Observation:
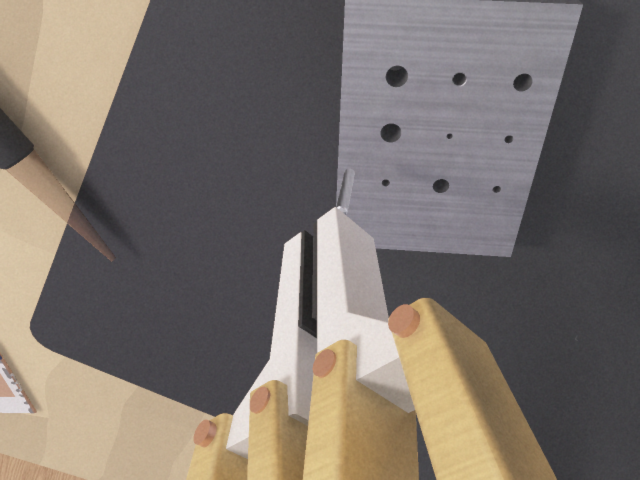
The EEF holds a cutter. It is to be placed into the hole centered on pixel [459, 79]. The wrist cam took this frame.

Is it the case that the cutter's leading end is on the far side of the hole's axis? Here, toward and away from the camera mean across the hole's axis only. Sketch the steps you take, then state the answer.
Leading end at [349, 173], hole at [459, 79]
Gap along the axis ≈ 12.9 mm
Pushed straight in, it lands at [351, 151]
Its miss has a component of 58.5 px to the far side
Scale that way ≈ 3.25 px/mm
Offset = 58.5 / 3.25 = 18.0 mm
So: Yes

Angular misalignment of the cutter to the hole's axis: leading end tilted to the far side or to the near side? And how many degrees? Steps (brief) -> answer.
If it were straight, the cutter would be seen about 30° from end-on
It's seen about 25° from end-on
Its tail end leans 30 - 25 = 5° to the near side, so its leading end points to the far side
So: Far side, 5°

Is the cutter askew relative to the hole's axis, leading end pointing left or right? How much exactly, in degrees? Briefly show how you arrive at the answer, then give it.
Leading end at [349, 173]
20 mm back along its center line: [342, 206]
If it were straight, that would be at [346, 213]
The difference has a component of 3.0 px left
At about 3.95 px/mm, that's 3.0 / 3.95 = 0.8 mm
Its tail end leans asin(0.8 / 20) = 2° that way, so its leading end points right
So: Right, 2°

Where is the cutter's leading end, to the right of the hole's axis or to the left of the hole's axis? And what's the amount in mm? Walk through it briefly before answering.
Leading end at [349, 173], hole at [459, 79]
Gap along the axis ≈ 12.9 mm
Pushed straight in, it lands at [351, 151]
Its miss has a component of 113.5 px left
Scale that way ≈ 3.56 px/mm
Offset = 113.5 / 3.56 = 31.9 mm
So: Left, 31.9 mm

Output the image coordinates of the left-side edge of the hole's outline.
[452, 80]

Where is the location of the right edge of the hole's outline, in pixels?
[466, 78]

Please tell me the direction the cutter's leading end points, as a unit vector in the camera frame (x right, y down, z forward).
[0.13, -0.52, 0.84]

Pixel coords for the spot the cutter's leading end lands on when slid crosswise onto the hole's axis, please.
[465, 98]
